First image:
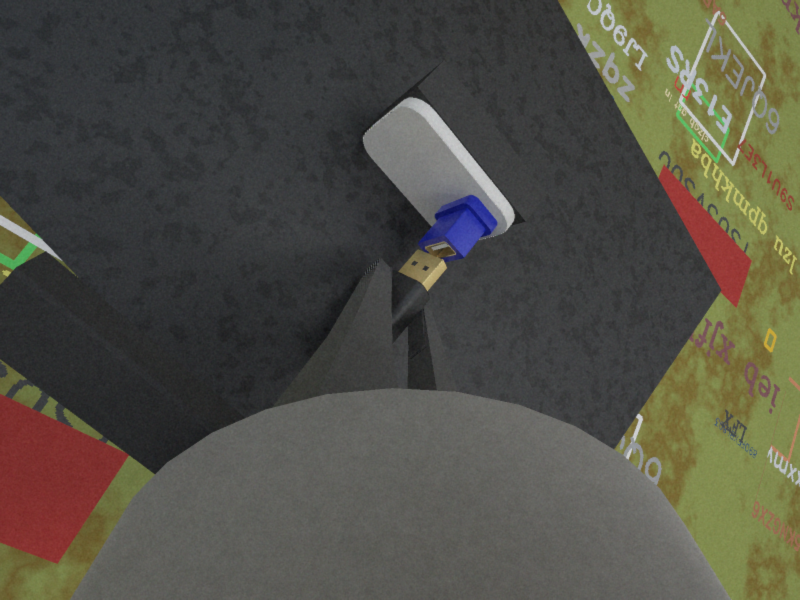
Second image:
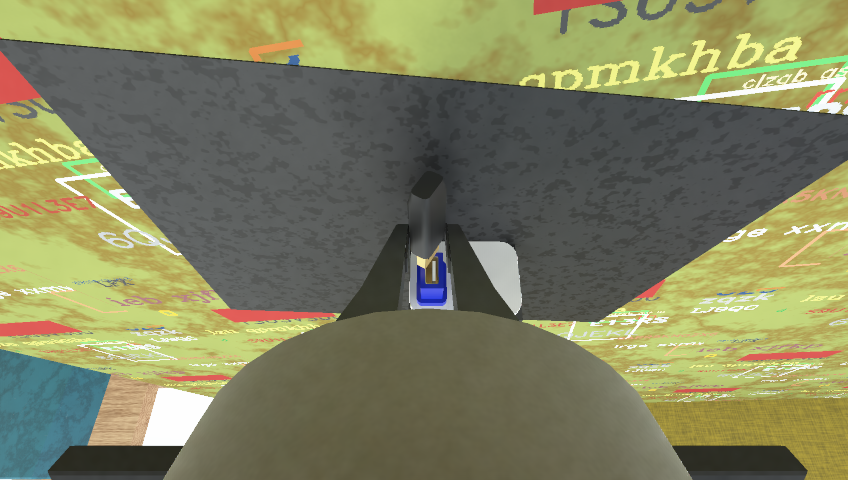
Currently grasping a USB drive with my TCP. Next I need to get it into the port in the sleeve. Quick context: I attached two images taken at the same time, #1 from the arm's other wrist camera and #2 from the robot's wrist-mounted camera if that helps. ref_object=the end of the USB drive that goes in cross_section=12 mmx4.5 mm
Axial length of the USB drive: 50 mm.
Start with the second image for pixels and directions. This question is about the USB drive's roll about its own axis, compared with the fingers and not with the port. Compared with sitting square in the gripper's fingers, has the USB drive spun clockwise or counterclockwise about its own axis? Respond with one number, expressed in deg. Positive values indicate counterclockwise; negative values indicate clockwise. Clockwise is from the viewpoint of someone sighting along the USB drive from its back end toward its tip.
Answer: -31
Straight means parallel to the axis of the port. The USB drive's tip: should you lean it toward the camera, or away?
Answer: away
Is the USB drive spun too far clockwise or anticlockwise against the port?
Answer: clockwise
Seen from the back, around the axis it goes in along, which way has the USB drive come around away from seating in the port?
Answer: Clockwise
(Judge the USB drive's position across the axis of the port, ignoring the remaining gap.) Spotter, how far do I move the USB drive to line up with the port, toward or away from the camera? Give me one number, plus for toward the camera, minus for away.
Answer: +6.1 mm
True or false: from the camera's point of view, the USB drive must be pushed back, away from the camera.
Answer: False
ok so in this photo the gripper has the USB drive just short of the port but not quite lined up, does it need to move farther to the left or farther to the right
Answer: farther to the right
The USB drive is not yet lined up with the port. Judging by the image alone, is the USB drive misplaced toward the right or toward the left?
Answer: Toward the left
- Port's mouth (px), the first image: (440, 250)
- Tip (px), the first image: (432, 258)
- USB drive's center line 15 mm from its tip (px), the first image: (405, 290)
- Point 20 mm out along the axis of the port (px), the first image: (404, 294)
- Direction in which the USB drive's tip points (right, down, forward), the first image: [0.62, -0.73, 0.28]
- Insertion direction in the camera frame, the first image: [0.59, -0.72, 0.36]
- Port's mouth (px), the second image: (431, 270)
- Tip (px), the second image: (428, 257)
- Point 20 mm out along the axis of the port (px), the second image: (432, 250)
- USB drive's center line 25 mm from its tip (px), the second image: (427, 225)
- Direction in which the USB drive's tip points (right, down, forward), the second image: [0.01, 0.55, 0.84]
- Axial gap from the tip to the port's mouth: 0.7 mm
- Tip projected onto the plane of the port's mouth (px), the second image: (428, 257)
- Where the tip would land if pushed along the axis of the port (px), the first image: (433, 256)
